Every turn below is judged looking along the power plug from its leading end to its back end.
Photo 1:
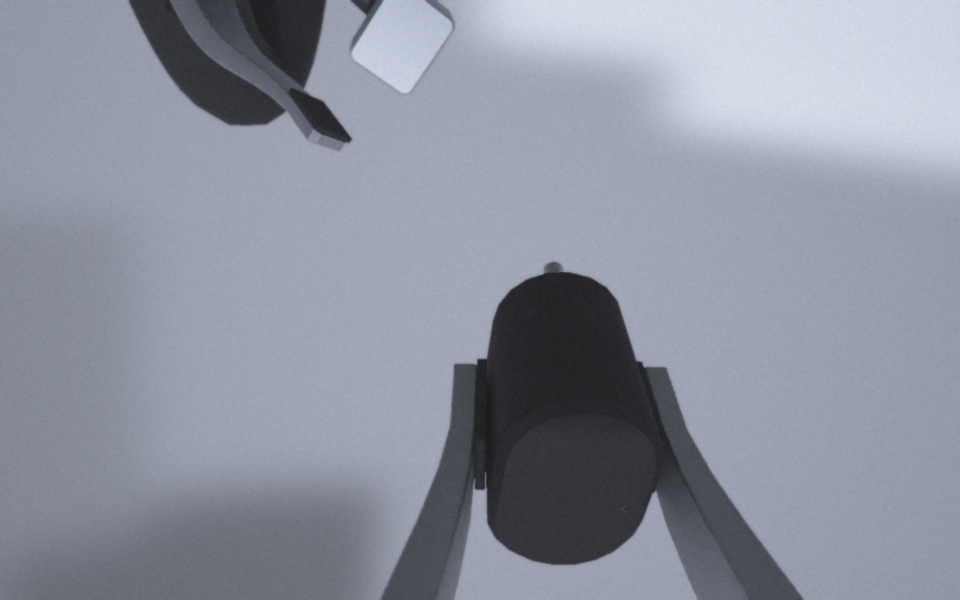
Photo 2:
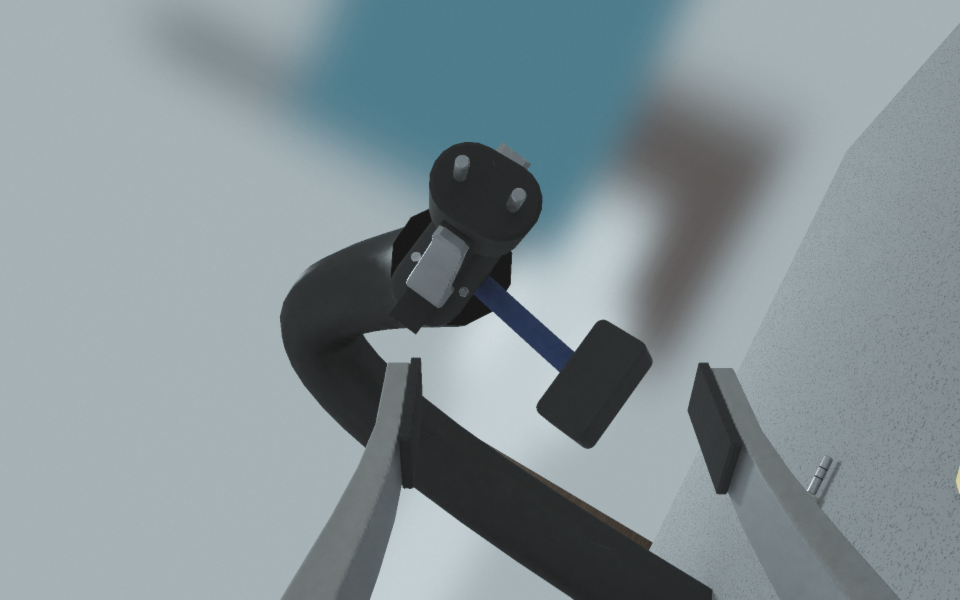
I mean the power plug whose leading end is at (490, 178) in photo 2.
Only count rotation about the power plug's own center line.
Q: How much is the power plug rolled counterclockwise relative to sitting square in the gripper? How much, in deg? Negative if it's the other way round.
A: 6
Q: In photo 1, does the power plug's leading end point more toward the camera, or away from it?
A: Away
